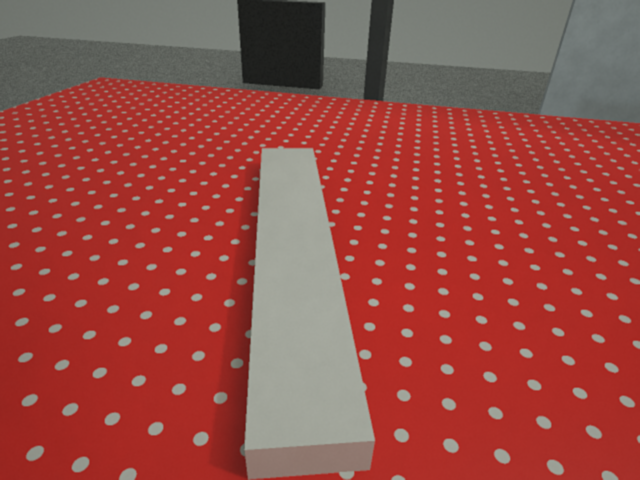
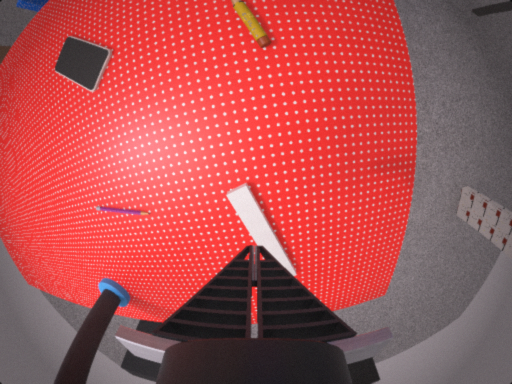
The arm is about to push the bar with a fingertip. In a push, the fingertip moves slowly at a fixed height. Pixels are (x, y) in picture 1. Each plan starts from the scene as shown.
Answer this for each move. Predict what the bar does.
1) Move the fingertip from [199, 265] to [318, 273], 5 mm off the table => It slides, and turns counterclockwise by about 20° (seen from above).
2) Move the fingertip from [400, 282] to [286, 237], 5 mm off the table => It slides along with almost no turn.
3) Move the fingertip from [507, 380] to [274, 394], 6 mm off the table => It slides, and turns clockwise by about 15° (seen from above).
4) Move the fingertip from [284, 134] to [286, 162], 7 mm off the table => It slides along with almost no turn.
